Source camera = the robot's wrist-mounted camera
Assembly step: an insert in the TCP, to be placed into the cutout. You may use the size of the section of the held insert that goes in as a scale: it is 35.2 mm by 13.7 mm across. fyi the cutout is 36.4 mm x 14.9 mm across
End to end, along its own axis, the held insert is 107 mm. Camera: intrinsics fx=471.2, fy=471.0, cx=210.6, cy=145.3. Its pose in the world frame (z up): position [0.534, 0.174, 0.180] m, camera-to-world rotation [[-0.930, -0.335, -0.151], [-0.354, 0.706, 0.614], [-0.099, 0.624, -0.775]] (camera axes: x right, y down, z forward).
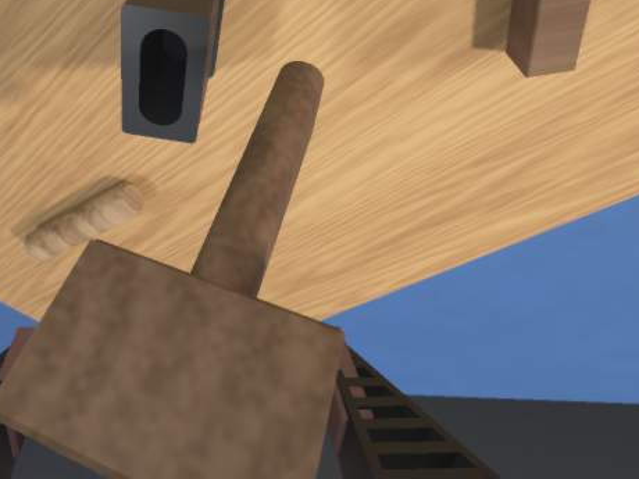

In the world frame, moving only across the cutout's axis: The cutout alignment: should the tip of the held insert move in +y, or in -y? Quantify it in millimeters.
+y, 13.0 mm
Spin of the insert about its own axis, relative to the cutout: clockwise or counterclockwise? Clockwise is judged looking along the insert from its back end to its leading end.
counterclockwise
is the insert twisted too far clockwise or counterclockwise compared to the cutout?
counterclockwise
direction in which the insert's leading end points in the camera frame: [0.36, -0.72, 0.59]
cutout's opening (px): [162, 80]
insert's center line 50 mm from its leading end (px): [246, 234]
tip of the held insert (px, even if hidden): [297, 102]
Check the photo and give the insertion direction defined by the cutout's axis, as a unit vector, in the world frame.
[0.00, 0.00, -1.00]
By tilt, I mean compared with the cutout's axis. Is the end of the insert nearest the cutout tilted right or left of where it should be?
right
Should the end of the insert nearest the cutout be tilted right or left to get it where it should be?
left
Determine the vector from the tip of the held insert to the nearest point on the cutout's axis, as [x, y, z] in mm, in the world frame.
[41.9, 13.0, 0.0]
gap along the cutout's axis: 4.2 mm
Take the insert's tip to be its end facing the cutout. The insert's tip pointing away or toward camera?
toward
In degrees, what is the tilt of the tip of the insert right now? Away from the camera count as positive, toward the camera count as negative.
-13°
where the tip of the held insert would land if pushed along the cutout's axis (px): [296, 95]
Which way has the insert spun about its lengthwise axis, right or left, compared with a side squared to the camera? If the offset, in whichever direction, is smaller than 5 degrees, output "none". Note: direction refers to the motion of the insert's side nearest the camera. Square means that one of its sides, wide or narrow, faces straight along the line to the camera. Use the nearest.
left
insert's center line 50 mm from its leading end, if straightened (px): [306, 221]
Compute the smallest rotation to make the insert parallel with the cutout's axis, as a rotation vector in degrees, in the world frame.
[16, -11, 0]
